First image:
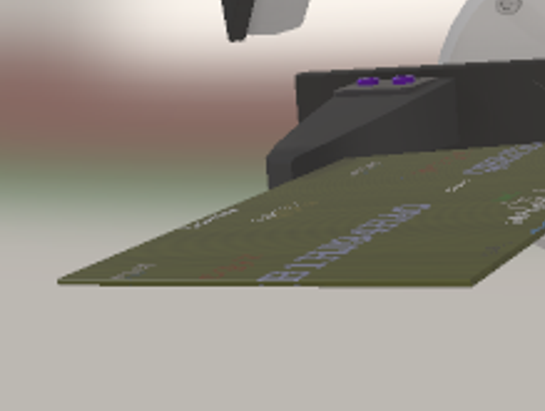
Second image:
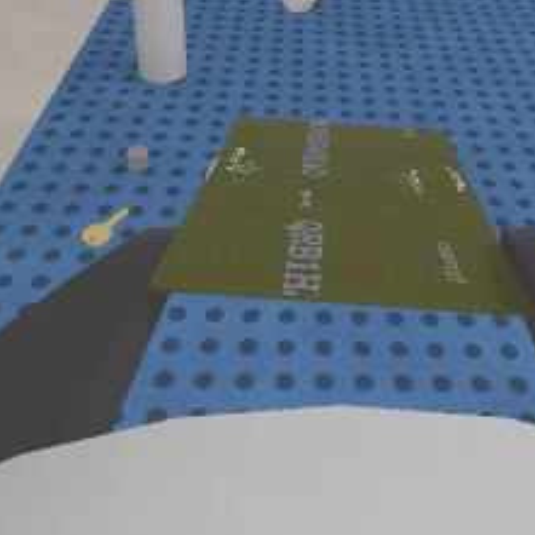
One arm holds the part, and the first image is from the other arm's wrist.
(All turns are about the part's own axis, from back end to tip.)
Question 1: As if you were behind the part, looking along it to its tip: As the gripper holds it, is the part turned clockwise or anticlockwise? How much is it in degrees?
4° clockwise
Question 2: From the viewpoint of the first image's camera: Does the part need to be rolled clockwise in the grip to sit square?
yes
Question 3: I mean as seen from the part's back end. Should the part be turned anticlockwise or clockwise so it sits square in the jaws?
anticlockwise
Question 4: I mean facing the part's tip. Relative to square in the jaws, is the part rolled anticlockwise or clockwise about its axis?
anticlockwise
